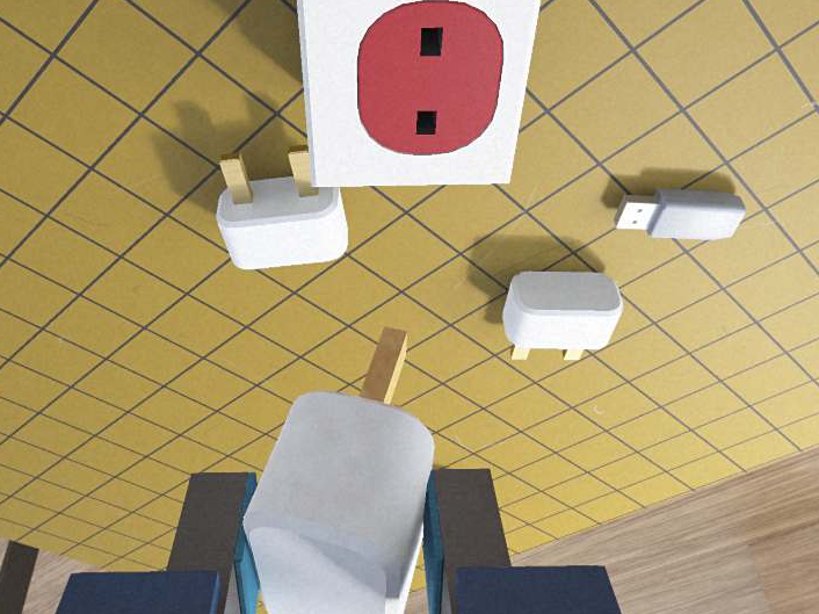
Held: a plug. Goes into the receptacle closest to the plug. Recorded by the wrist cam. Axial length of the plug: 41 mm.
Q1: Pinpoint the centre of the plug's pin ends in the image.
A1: (394, 377)
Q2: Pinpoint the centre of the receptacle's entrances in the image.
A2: (428, 84)
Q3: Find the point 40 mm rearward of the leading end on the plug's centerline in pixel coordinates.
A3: (324, 587)
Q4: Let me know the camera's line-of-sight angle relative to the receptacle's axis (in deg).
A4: 33.9°
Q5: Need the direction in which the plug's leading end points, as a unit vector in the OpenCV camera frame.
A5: [0.29, -0.70, 0.66]
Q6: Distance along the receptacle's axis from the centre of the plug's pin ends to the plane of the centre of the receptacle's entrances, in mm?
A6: 75.3 mm
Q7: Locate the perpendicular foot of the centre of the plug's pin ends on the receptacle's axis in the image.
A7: (460, 336)
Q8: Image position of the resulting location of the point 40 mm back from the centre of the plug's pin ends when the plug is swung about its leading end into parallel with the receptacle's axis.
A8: (405, 602)
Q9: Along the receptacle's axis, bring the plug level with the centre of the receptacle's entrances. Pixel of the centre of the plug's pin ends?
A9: (381, 126)
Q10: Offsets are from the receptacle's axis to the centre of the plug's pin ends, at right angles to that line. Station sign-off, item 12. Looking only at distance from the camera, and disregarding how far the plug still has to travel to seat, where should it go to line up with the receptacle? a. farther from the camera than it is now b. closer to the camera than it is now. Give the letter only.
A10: b
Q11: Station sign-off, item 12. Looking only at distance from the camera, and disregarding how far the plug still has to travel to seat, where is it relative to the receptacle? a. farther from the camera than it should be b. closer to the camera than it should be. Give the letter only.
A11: a
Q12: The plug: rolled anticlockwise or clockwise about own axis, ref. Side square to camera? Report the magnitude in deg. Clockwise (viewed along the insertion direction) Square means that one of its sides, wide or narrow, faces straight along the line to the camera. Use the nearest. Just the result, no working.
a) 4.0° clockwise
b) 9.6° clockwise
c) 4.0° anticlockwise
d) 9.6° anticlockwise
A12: d
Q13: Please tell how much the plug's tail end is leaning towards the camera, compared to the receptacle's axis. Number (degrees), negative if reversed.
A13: 3.5
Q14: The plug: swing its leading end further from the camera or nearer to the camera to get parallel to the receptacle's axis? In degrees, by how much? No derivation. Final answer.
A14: nearer, 3.5°
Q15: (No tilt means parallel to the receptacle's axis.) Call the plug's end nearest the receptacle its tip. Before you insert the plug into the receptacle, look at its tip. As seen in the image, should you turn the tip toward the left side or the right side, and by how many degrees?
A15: The left side, 17.2 degrees
